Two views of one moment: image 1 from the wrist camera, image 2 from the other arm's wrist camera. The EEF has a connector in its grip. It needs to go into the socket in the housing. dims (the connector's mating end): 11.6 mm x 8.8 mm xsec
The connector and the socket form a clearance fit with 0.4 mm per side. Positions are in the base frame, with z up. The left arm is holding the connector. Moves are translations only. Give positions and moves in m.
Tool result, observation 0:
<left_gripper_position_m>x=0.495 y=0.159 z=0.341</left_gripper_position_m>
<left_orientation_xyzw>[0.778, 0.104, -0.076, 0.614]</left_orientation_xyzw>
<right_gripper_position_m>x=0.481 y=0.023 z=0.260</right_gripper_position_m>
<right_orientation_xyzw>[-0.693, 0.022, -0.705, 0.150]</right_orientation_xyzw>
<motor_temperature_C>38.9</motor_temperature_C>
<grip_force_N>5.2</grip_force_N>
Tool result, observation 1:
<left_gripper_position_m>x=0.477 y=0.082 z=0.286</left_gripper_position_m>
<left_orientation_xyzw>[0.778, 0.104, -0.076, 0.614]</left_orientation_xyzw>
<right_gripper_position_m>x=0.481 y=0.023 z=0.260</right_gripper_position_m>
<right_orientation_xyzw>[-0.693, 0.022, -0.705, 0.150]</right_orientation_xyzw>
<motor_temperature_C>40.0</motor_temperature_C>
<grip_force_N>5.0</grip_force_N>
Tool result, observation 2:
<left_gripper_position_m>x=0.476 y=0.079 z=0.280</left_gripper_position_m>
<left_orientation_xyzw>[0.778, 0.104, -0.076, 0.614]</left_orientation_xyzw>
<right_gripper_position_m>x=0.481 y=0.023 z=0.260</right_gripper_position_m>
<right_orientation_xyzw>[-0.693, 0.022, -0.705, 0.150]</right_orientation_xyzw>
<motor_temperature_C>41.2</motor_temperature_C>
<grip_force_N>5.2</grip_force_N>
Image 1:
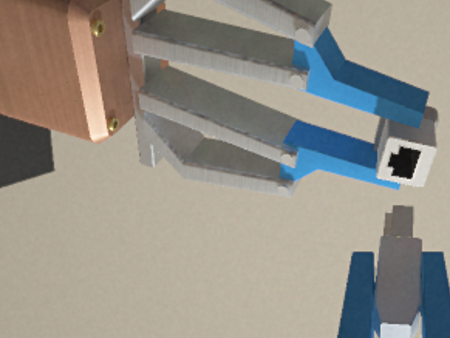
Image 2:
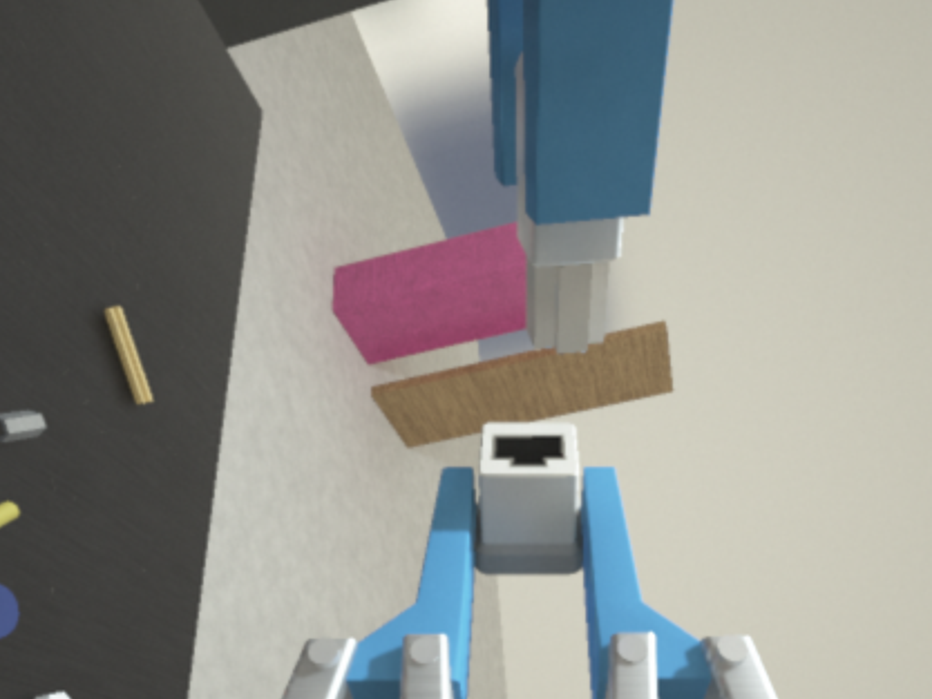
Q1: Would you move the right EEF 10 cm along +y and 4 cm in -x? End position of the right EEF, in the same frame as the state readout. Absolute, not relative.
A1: x=0.441 y=0.123 z=0.260
